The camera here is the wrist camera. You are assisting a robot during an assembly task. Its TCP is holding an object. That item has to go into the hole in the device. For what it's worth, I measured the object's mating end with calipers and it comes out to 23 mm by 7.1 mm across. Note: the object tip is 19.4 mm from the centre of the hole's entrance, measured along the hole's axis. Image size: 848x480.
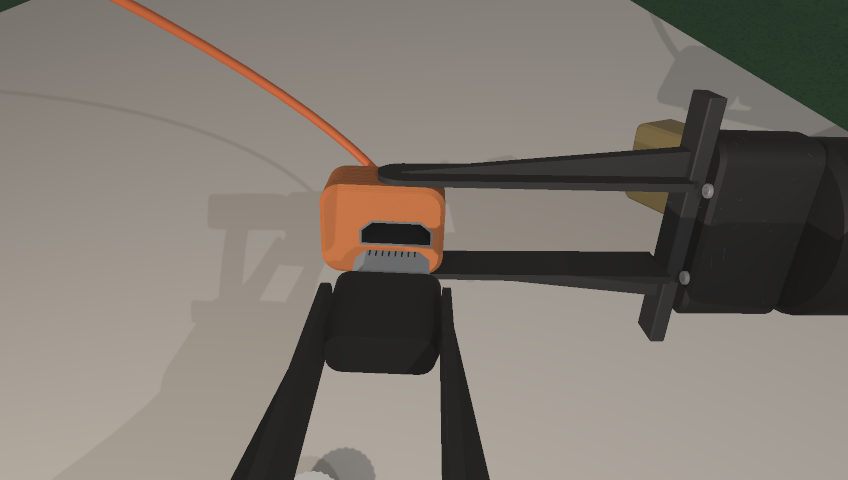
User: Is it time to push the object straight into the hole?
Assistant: Yes. It's lined up and straight, so slide it straight in.
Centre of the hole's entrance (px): (396, 233)
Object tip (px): (392, 260)
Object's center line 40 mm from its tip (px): (382, 335)
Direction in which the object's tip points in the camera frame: [0.01, -0.44, 0.90]
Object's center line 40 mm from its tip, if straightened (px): (382, 335)
